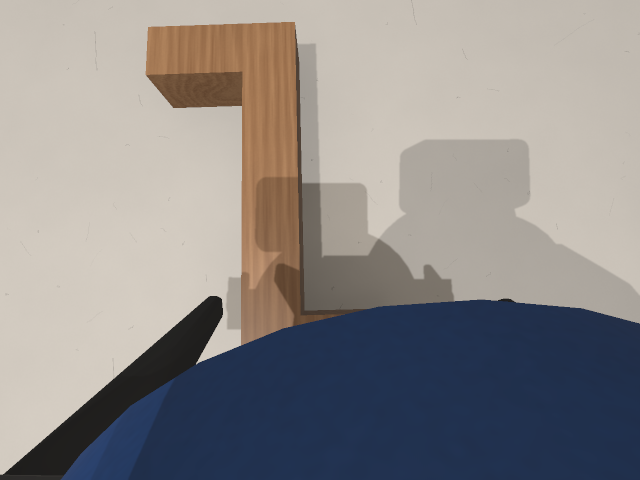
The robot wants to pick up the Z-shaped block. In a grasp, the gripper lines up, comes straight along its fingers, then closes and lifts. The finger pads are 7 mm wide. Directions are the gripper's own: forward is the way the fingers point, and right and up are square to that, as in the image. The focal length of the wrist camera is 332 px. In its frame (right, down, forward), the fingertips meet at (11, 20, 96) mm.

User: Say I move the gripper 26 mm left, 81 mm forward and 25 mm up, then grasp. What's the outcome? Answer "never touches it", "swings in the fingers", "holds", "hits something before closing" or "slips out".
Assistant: holds
